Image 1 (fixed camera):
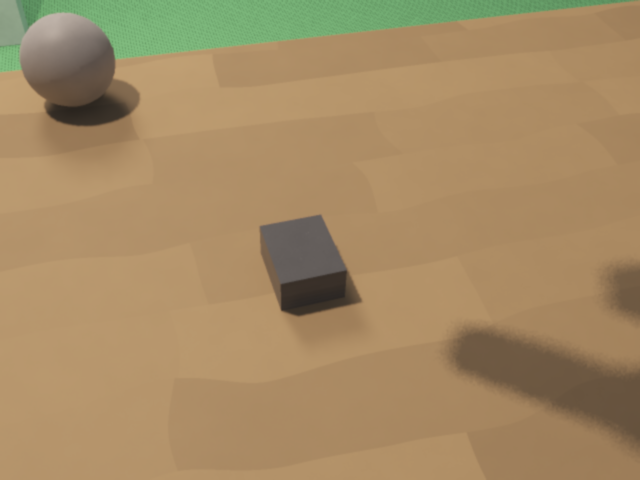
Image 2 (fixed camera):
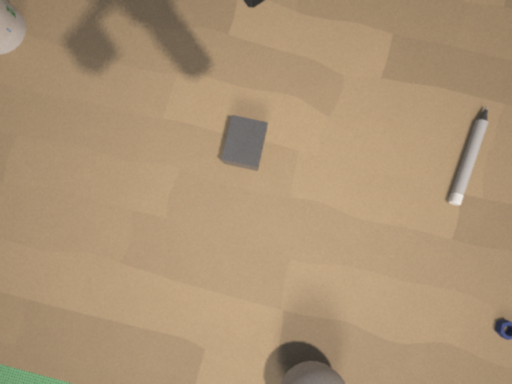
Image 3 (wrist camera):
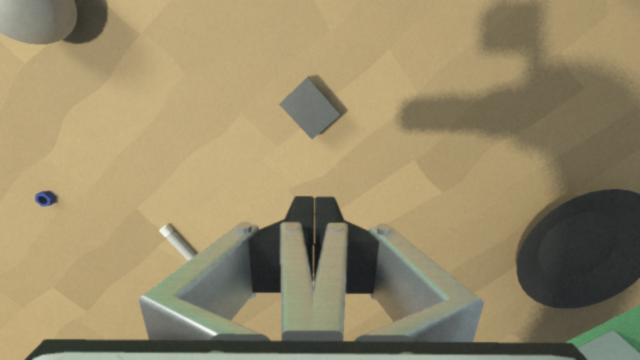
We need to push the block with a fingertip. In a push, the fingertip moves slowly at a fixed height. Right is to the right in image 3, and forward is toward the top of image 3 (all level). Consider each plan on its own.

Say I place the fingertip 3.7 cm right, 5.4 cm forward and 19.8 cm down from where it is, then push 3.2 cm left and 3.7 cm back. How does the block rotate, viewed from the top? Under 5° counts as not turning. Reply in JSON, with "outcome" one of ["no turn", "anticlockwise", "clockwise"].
{"outcome": "clockwise"}

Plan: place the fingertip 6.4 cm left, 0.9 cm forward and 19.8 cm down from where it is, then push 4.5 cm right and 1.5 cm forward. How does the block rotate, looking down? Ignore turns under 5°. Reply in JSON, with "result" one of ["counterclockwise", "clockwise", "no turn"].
{"result": "clockwise"}

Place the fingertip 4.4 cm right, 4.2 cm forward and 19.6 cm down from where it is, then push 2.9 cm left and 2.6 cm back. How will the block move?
It slides, and turns clockwise by about 35° (seen from above).

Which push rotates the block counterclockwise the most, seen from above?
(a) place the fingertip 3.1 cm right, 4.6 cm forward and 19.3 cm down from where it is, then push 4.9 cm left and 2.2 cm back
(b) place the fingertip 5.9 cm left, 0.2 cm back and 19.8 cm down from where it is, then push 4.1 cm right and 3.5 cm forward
(a)

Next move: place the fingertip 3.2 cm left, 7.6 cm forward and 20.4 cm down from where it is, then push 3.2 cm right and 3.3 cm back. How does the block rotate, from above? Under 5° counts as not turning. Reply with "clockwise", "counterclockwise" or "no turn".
clockwise
